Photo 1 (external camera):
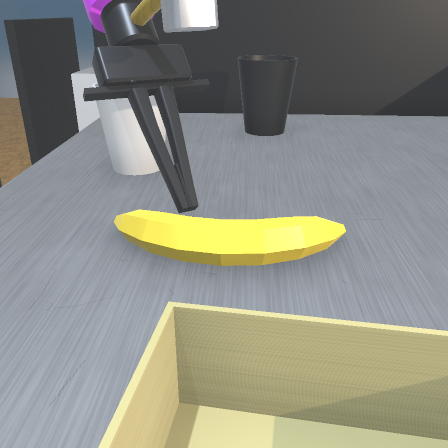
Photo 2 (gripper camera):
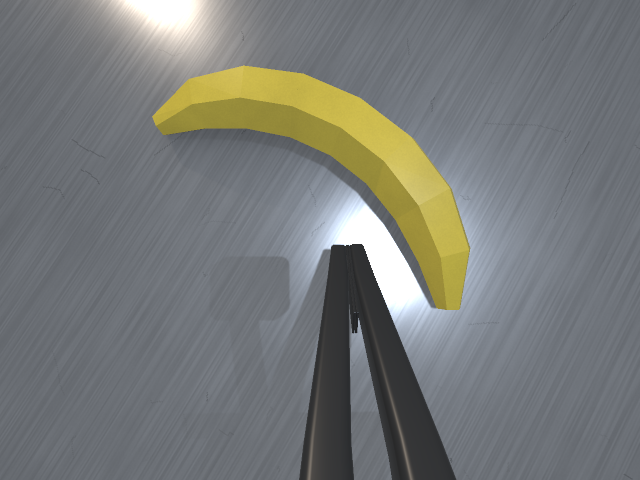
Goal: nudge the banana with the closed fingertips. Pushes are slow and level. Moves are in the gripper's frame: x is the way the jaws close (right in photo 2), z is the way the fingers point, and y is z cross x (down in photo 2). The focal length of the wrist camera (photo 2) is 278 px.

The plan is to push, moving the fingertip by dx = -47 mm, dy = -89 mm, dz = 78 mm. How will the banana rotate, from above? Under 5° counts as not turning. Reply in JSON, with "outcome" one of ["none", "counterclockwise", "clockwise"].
{"outcome": "clockwise"}
